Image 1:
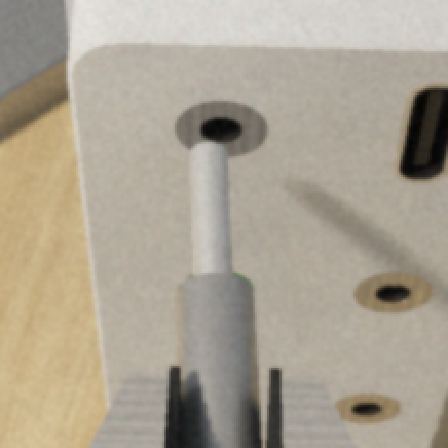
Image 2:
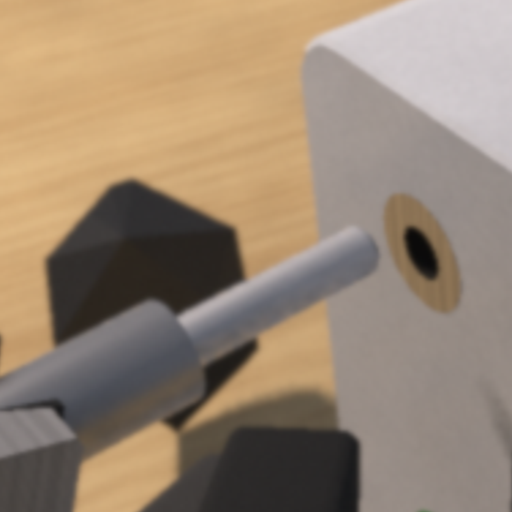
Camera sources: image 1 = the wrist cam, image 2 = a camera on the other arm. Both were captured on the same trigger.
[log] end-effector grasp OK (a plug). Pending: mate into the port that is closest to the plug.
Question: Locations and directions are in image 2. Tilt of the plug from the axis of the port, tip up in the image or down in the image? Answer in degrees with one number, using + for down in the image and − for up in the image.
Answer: -2
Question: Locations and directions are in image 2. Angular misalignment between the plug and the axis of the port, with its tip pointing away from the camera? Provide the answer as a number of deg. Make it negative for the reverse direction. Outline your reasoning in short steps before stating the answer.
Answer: If it were straight, the plug would be seen about 65° from end-on
It's seen about 62° from end-on
Its rear end leans 65 - 62 = 3° towards the camera, so its tip points away from the camera
Answer: 3
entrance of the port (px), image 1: (221,129)
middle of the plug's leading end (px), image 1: (208,149)
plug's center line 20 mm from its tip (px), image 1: (215,311)
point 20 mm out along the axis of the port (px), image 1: (217,286)
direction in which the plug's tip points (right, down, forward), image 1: [-0.04, -0.86, 0.52]
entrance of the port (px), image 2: (421,252)
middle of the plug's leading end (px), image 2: (368,246)
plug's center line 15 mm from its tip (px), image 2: (207,332)
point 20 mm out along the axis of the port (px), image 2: (202,360)
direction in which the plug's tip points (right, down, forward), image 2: [0.75, -0.39, 0.53]
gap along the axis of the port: 4.0 mm
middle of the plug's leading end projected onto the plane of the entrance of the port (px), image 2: (410,226)
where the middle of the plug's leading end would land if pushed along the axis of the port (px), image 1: (209,119)
